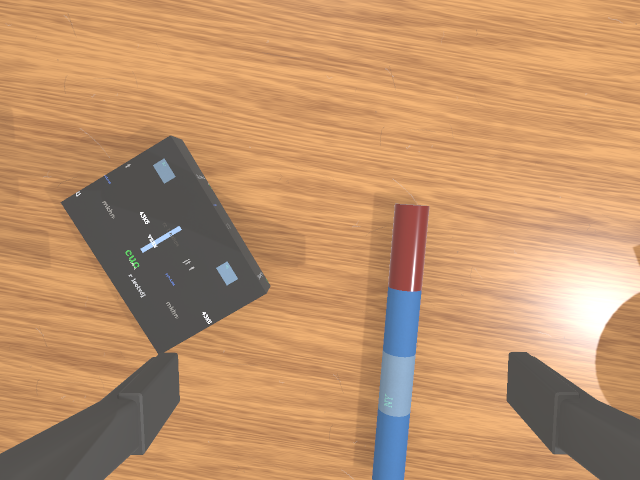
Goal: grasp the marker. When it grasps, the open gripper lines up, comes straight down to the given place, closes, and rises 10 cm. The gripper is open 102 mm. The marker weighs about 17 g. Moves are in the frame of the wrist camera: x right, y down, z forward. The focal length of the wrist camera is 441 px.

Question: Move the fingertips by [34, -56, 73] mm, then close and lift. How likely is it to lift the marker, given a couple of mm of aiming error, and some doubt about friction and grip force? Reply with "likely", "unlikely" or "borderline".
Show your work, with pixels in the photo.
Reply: Open fingertips: [298, 213] and [512, 212]
Their height above the table: 7 mm
Way in: clear.
The fingers overlap it by 9 mm from their tips.
Width at the pads: 16 mm
Once gripped, the pads press on it head-on.
Weight: about 17 g
Center of mass: [399, 346], 66 mm horizontally from the middle of where it's gripped
The pads can hold that.
Answer: likely

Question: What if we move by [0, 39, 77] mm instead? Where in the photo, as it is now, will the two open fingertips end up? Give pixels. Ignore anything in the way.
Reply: [230, 407] and [439, 407]

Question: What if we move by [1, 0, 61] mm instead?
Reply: [225, 335] and [452, 334]

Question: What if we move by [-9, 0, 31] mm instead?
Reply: [180, 351] and [447, 351]

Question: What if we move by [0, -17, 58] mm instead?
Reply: [221, 298] and [451, 298]

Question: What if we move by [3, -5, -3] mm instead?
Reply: [187, 362] and [521, 362]

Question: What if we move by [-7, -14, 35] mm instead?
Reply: [189, 312] and [450, 312]

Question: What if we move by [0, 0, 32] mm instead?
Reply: [206, 351] and [471, 350]

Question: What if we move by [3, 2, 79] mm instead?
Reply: [236, 330] and [443, 330]
